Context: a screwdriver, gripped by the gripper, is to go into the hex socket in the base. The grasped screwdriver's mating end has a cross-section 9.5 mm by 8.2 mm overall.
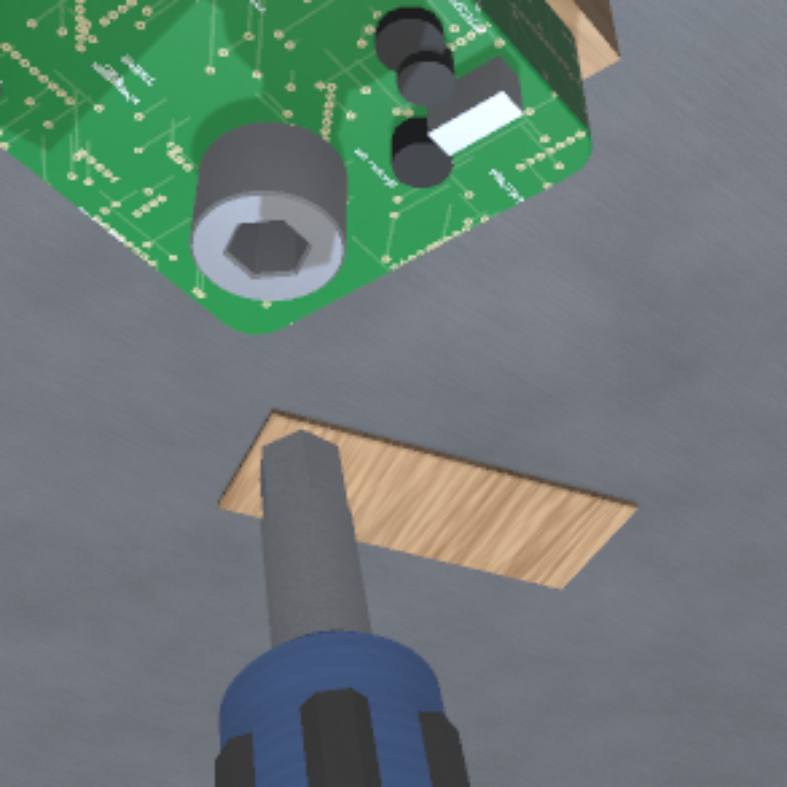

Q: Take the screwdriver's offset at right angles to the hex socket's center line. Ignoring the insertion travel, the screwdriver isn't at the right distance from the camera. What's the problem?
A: It's too far from the camera.
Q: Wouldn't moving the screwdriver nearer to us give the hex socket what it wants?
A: Yes
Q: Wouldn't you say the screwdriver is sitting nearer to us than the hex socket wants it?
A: No
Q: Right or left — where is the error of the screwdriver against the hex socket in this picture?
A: Right
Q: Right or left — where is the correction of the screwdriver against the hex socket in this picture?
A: Left
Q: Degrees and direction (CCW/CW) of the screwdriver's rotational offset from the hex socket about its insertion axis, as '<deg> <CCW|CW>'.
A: 16.0 CCW
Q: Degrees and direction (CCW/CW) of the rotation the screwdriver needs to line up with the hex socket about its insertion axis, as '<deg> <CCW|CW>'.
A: 16.0 CW
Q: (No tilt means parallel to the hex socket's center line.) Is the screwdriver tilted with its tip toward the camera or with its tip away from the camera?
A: It's tilted 13.5° with its tip away from the camera.
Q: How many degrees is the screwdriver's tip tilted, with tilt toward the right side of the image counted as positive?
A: -6.5°
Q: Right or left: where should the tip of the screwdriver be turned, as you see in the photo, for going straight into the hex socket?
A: right
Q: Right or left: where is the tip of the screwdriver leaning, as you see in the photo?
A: left
